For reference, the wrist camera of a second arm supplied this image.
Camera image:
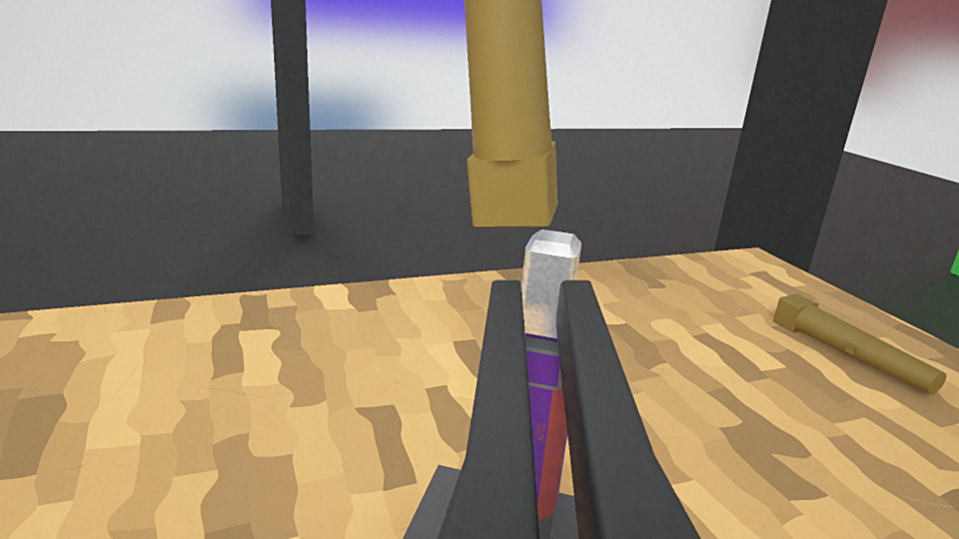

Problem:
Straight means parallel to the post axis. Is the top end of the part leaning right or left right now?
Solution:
Left

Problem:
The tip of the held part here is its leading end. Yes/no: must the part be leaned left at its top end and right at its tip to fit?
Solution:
no

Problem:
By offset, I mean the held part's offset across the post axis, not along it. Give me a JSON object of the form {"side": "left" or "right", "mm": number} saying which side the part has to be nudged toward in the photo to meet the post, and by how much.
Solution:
{"side": "right", "mm": 9}

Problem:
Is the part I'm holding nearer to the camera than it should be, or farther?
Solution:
It's farther than it should be.
